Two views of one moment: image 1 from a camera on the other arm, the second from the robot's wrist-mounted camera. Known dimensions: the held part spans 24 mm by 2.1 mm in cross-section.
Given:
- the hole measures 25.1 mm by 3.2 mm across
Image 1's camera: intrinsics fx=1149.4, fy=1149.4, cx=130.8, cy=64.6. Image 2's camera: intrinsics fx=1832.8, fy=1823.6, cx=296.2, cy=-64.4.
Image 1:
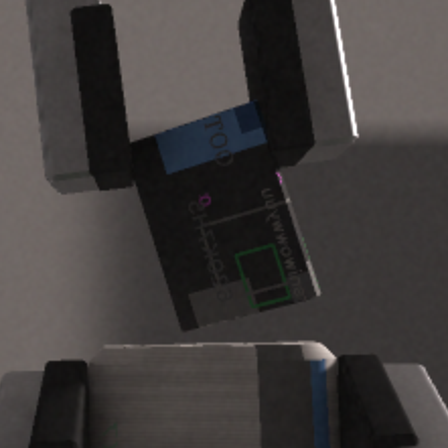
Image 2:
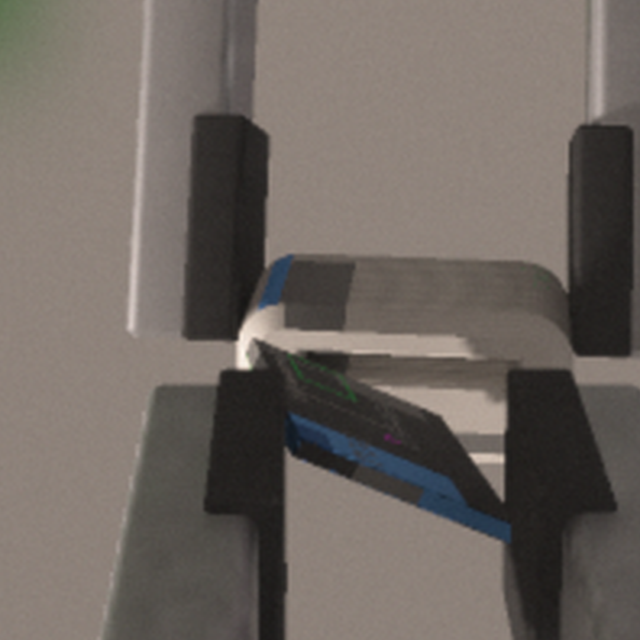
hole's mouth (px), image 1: x=206, y=345
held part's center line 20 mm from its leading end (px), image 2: x=381, y=447
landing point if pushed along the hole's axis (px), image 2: x=347, y=367
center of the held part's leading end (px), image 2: x=343, y=384
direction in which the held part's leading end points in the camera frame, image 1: [0.30, 0.95, -0.11]
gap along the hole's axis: 5 mm
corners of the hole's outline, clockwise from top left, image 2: x=300, y=352, x=518, y=361, x=518, y=388, x=300, y=378
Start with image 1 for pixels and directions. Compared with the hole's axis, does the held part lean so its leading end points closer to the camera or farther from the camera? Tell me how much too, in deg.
7° farther
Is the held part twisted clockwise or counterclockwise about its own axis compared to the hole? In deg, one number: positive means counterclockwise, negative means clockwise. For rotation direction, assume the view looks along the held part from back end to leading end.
-26
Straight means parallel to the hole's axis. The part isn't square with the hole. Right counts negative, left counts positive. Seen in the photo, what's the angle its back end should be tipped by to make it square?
-16°
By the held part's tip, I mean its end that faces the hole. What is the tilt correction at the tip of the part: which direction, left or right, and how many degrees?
Left, 16°
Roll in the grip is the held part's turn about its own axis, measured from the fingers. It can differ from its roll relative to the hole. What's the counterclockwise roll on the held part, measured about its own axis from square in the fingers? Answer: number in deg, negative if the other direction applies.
-26
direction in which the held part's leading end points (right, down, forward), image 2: [-0.17, -0.08, 0.98]
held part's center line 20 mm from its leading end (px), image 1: x=211, y=193
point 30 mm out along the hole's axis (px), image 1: x=200, y=157
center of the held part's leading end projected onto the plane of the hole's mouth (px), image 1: x=251, y=344
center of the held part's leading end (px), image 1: x=250, y=314
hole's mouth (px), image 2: x=408, y=370
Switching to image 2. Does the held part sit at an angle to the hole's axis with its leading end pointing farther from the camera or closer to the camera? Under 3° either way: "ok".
farther
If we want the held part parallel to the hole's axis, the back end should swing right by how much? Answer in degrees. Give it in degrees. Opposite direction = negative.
-15
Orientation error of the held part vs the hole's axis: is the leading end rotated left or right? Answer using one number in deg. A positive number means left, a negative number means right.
+15
